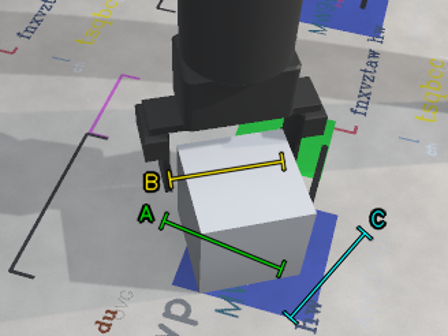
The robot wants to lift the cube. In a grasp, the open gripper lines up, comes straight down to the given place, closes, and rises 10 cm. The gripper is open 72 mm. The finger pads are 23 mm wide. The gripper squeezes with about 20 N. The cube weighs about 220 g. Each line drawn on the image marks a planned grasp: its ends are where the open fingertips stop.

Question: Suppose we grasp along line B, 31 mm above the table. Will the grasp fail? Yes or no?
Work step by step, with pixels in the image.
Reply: Open fingertips: [169, 179] and [282, 161]
Way in: clear.
The fingers overlap it by 32 mm from their tips.
Width at the pads: 62 mm
Once gripped, the pads press on it head-on.
Weight: about 220 g
Center of mass: [240, 212], 30 mm horizontally from the middle of where it's gripped
The pads can hold that.
Answer: No
